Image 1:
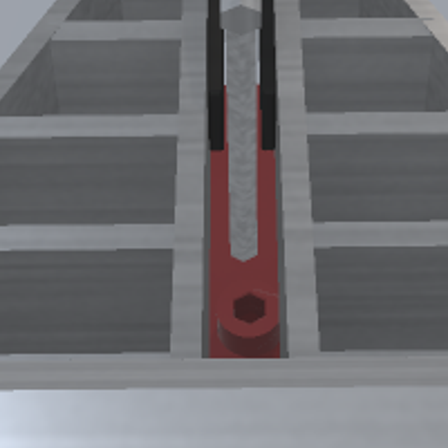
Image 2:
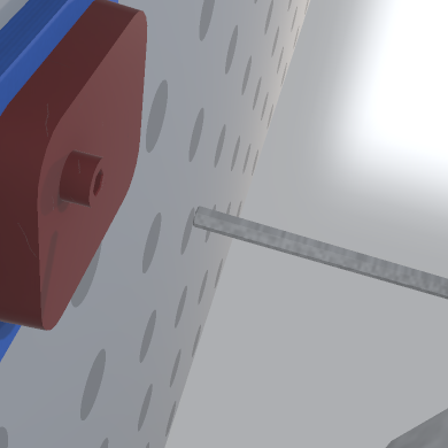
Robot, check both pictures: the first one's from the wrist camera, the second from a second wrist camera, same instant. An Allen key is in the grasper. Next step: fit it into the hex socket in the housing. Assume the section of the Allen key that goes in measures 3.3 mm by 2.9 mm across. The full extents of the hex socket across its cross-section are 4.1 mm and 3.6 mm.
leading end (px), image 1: (243, 249)
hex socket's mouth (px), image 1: (249, 307)
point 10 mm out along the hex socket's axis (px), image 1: (246, 257)
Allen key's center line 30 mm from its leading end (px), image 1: (241, 71)
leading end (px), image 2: (195, 216)
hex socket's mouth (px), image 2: (98, 182)
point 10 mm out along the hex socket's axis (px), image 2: (168, 200)
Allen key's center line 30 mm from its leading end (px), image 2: (386, 271)
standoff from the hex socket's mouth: 14 mm
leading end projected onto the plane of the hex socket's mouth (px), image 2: (93, 190)
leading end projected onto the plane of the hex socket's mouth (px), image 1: (248, 323)

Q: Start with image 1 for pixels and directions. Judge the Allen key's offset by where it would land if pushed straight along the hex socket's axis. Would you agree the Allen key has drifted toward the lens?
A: Yes

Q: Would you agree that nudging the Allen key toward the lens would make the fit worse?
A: Yes

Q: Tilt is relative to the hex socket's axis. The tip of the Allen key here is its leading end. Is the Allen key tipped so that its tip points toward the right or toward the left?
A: Its tip points toward the left.

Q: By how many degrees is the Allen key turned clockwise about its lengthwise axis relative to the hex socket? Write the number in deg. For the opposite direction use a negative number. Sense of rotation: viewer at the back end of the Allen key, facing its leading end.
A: 0

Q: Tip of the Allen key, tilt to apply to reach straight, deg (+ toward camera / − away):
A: 2°

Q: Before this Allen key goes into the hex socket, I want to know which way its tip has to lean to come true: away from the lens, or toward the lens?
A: Toward the lens
